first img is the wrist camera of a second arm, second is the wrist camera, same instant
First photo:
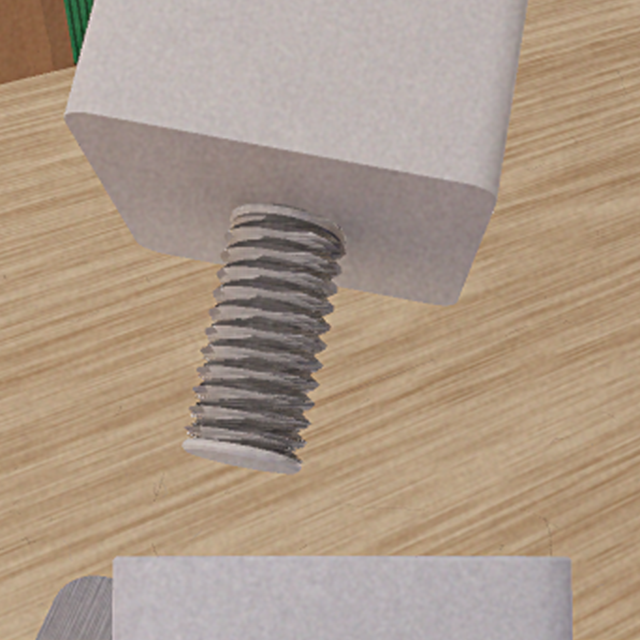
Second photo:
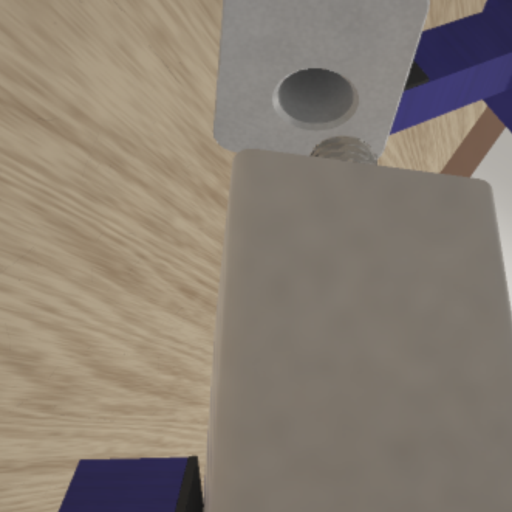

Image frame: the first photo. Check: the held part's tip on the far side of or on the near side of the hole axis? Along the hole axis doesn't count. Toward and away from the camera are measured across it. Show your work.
The first photo: tip at (240, 461), hole at (289, 556)
The second photo: tip at (342, 162), hole at (315, 100)
Let g be the gap along the axis, d the offset away from the first photo's camera, and s the offset to the right in the first photo
s ≈ -4.0 mm
In the first photo it looks 7.5 mm out along the axis: 1.0 g = 7.5
In the second photo it looks 3.7 mm across the axis (right is positive): -1.0 d + 0.08 s = 3.7
Solving: g = 7.5 mm, d = -4.0 mm
Final answer: near side
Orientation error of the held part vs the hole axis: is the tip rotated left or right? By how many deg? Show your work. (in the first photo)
Tip at (240, 461)
30 mm back along its center line: (313, 106)
If it were straight, that would be at (243, 94)
The difference has a component of 70.5 px right
At about 12.24 px/mm, that's 70.5 / 12.24 = 5.8 mm
Its rear end leans asin(5.8 / 30) = 11° that way, so its tip points left
Final answer: 11° left
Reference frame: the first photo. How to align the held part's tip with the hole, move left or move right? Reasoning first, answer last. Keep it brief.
Tip at (240, 461), hole at (289, 556)
Gap along the axis ≈ 7.5 mm
Pushed straight in, it lands at (240, 556)
Its miss has a component of 49.1 px left
Scale that way ≈ 12.36 px/mm
Offset = 49.1 / 12.36 = 4.0 mm
Final answer: right
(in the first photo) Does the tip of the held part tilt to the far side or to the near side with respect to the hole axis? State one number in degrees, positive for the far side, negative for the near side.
-1
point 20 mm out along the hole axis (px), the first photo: (290, 318)
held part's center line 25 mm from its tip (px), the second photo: (346, 289)
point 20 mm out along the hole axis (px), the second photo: (316, 213)
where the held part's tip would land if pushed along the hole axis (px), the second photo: (341, 122)
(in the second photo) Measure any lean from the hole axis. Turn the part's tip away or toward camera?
toward
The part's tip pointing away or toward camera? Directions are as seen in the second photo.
away
